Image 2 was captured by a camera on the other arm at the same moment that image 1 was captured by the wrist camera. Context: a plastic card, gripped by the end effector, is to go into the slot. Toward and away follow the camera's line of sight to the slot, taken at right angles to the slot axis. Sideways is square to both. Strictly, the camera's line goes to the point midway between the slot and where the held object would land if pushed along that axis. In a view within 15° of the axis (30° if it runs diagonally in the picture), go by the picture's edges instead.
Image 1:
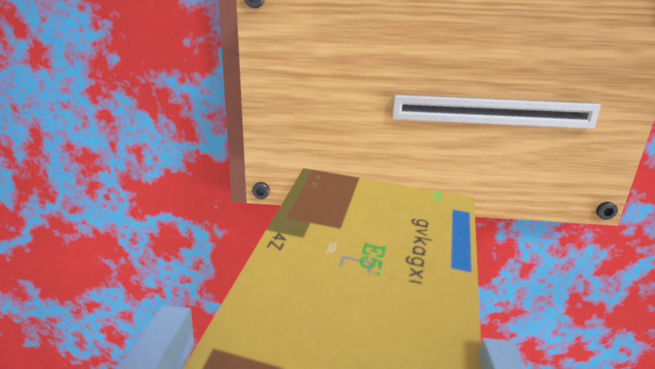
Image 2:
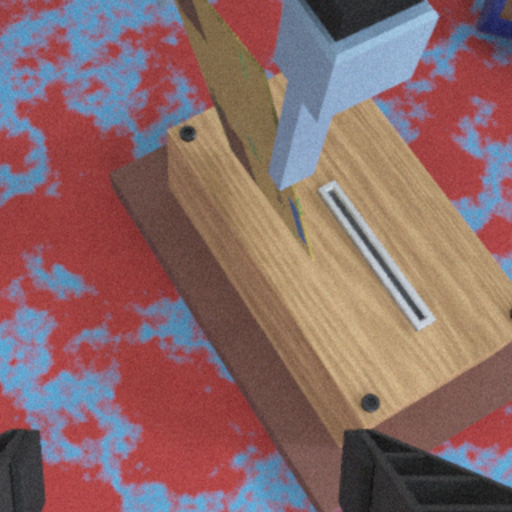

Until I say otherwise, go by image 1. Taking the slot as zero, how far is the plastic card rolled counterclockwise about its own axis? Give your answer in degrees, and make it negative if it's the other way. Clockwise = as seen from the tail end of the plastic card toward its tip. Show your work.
Across its tip, its midline runs from [307, 169] to [468, 197]
Matched to the slot, that would run from [307, 171] to [469, 195]
So it's rolled about 2° clockwise
Answer: -2

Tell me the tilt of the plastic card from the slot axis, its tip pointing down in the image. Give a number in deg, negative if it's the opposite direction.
-13

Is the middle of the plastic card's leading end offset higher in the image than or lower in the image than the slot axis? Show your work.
Tip at [384, 182], slot at [494, 112]
Gap along the axis ≈ 5.1 mm
Pushed straight in, it lands at [383, 177]
Its miss has a component of 67.0 px down in the image
Scale that way ≈ 3.09 px/mm
Offset = 67.0 / 3.09 = 21.7 mm
Answer: lower
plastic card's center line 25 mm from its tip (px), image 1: [370, 234]
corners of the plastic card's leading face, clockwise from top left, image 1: [307, 168], [469, 195], [468, 198], [307, 170]
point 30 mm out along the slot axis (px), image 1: [535, 138]
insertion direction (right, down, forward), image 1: [0.08, -0.37, 0.93]
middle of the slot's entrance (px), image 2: [375, 252]
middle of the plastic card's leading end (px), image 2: [271, 203]
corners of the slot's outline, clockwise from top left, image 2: [327, 191], [333, 188], [425, 316], [420, 319]
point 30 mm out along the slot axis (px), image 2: [402, 206]
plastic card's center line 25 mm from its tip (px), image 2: [256, 159]
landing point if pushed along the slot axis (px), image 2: [269, 210]
